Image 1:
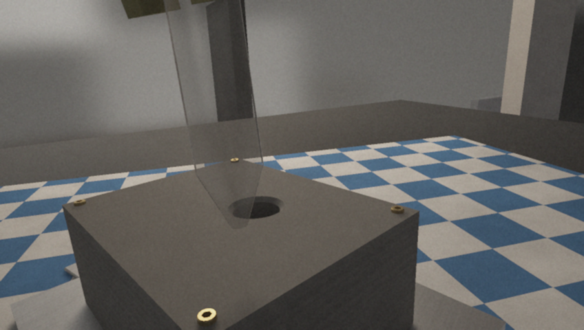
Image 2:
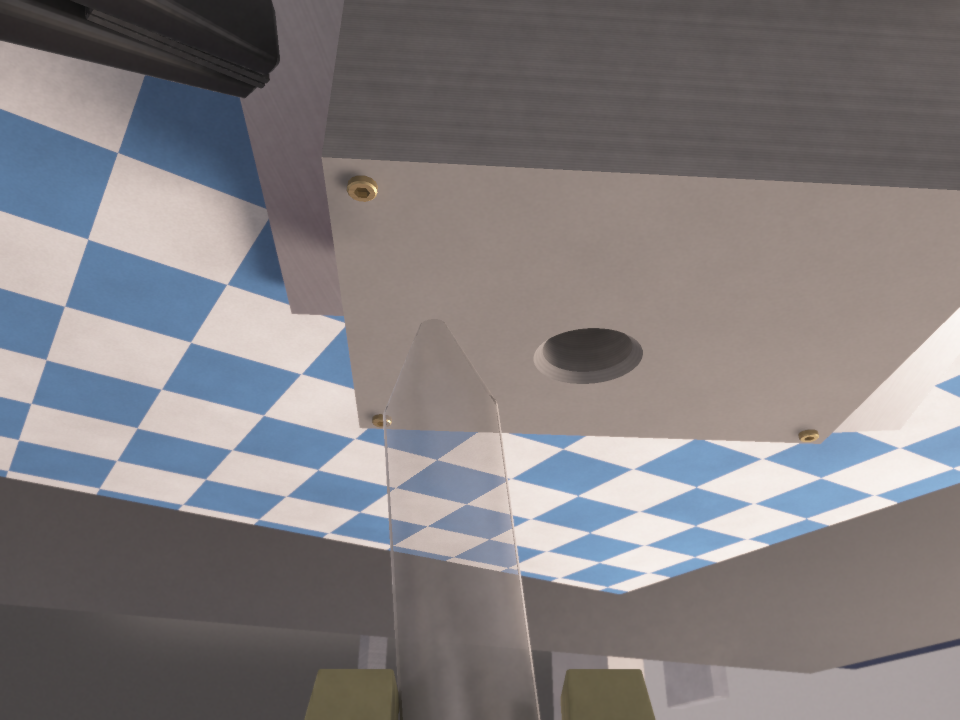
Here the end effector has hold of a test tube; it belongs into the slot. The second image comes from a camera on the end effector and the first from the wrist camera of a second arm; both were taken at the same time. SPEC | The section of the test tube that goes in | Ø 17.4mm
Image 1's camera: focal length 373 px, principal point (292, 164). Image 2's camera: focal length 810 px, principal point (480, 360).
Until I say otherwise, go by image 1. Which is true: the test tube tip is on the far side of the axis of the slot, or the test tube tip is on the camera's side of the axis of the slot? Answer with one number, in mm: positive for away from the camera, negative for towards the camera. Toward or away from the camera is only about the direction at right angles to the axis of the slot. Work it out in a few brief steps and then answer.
Image 1: tip at (239, 225), slot at (256, 206)
Image 2: tip at (432, 326), slot at (587, 357)
Let g be the gap along the axis, d the offset away from image 1's camera, and s the offset to the right in image 1
s ≈ -5.7 mm
In image 1 it looks -4.7 mm out along the axis: 0.92 g + 0.39 d + 0.01 s = -4.7
In image 2 it looks -24.3 mm across the axis (right is positive): 0.68 d - 0.73 s = -24.3
Solving: g = 12.7 mm, d = -41.9 mm
Final answer: -41.9
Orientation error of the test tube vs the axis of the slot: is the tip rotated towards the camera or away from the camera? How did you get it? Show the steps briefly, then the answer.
If it were straight, the test tube would be seen about 65° from end-on
It's seen about 70° from end-on
Its tail end leans 70 - 65 = 5° away from the camera, so its tip points towards the camera
Final answer: towards
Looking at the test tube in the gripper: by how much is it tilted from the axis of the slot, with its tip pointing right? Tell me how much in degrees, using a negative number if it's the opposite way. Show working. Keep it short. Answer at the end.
Tip at (239, 225)
50 mm back along its center line: (207, 28)
If it were straight, that would be at (220, 25)
The difference has a component of 14.2 px left
At about 4.39 px/mm, that's 14.2 / 4.39 = 3.2 mm
Its tail end leans asin(3.2 / 50) = 4° that way, so its tip points right
Final answer: 4
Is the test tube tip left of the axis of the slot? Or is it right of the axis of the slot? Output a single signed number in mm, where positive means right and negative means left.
-5.7
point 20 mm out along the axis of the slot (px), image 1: (252, 156)
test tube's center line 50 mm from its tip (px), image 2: (463, 650)
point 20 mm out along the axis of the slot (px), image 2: (594, 448)
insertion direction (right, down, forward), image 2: [0.01, -0.86, 0.51]
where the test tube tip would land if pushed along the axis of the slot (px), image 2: (435, 263)
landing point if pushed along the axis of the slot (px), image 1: (243, 267)
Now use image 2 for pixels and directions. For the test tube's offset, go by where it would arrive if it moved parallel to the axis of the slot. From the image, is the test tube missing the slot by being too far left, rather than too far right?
Yes
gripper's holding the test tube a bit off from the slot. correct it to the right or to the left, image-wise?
to the right
